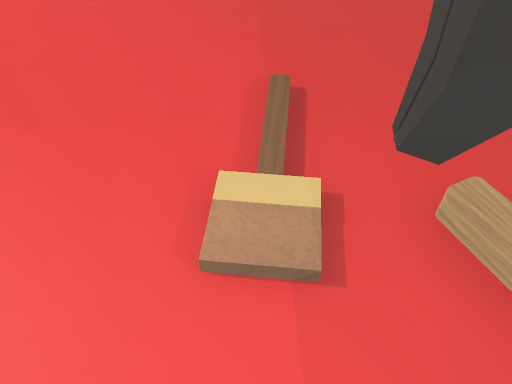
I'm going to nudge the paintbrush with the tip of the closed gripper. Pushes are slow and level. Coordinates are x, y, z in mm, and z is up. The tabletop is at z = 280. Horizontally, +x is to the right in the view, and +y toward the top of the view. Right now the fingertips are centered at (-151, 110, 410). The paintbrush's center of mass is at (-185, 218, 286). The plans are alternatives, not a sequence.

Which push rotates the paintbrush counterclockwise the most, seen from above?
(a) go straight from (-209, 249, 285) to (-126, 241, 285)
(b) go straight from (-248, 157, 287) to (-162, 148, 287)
(b)

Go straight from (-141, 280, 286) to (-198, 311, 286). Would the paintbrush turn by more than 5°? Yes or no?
Yes

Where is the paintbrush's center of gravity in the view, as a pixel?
(269, 182)

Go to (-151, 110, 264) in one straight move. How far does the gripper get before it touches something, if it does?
About 128 mm

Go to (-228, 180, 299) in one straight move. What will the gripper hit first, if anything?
Nothing

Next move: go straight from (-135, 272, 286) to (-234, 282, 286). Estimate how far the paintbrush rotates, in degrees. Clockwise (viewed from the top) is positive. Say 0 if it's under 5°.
-37
